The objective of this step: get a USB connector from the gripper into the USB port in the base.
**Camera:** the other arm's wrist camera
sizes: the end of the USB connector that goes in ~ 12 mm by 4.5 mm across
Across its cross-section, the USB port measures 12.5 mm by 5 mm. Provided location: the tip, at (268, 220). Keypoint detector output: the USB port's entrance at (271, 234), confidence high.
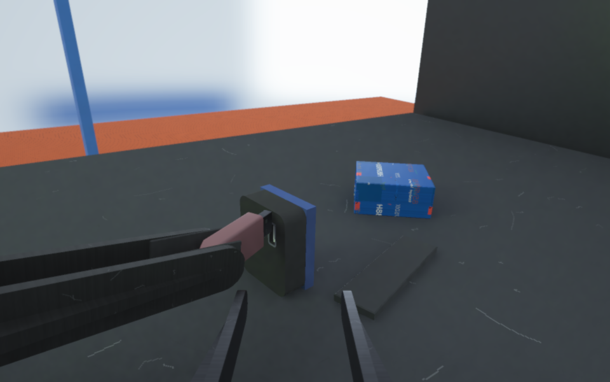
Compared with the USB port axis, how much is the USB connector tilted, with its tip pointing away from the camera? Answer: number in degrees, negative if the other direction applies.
+17

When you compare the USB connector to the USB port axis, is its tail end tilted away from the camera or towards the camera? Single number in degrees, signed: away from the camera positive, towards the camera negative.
-17

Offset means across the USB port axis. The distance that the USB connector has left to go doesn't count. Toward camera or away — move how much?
3.1 mm away from the camera.

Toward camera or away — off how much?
3.1 mm toward the camera.

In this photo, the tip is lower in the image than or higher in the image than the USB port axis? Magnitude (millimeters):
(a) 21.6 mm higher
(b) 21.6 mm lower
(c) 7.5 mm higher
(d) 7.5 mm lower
c

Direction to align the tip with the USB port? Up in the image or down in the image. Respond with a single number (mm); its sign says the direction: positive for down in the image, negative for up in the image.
+7.5

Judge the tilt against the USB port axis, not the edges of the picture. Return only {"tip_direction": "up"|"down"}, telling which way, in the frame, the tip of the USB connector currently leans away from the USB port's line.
{"tip_direction": "up"}

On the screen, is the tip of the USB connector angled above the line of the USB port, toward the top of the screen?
Yes

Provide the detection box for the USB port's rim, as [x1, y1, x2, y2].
[268, 222, 274, 245]

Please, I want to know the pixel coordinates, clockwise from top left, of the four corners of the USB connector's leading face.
(265, 209), (272, 211), (272, 231), (265, 229)

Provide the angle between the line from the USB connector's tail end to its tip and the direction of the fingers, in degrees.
22

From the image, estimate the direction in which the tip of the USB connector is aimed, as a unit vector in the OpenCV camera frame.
[0.46, -0.33, 0.82]

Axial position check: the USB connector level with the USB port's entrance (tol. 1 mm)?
Yes

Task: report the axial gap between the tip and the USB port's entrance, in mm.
0.9

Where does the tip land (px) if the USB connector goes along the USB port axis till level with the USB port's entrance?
(270, 220)

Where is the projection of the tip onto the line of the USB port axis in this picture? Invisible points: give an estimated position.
(270, 234)
